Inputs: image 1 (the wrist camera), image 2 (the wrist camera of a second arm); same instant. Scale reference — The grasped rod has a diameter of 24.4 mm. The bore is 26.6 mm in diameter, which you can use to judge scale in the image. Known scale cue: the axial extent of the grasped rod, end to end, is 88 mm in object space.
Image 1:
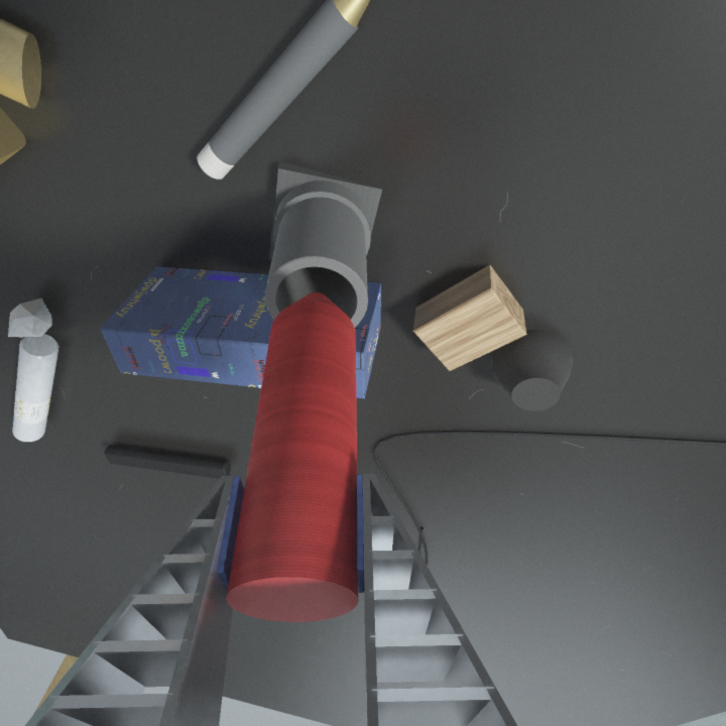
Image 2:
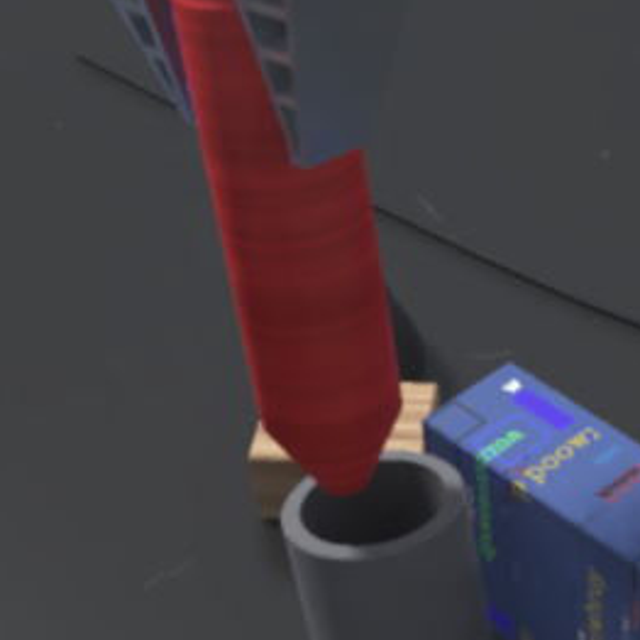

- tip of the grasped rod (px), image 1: (316, 302)
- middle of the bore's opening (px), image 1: (316, 301)
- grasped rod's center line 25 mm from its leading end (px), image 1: (311, 360)
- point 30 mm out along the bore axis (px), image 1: (311, 365)
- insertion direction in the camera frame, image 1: [-0.02, -0.69, 0.72]
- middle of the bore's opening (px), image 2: (372, 501)
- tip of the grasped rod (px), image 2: (345, 482)
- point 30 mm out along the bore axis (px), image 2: (340, 356)
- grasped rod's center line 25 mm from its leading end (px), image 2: (322, 357)
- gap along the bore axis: 0.63 cm
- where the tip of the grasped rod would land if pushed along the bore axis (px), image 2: (352, 512)
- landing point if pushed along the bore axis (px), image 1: (317, 290)

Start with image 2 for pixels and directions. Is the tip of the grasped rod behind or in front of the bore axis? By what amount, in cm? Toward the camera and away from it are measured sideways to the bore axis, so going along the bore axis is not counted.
0.19 cm in front

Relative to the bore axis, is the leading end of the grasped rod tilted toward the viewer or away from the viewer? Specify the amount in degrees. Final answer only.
1° toward

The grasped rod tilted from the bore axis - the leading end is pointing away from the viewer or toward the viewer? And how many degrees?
1° toward

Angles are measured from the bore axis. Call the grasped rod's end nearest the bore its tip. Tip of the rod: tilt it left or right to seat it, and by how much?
Right by 2°

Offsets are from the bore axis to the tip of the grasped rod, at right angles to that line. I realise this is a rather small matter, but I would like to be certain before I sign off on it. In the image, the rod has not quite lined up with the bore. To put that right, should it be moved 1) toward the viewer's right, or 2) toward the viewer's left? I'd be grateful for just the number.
1
